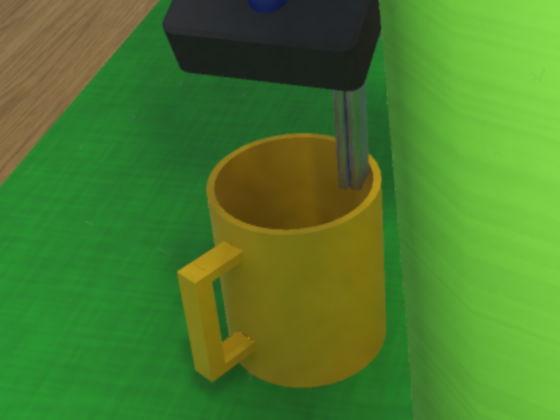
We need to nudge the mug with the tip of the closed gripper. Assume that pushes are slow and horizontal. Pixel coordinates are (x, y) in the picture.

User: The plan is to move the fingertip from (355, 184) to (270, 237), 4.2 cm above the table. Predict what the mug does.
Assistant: It slides, and turns counterclockwise by about 20° (seen from above).
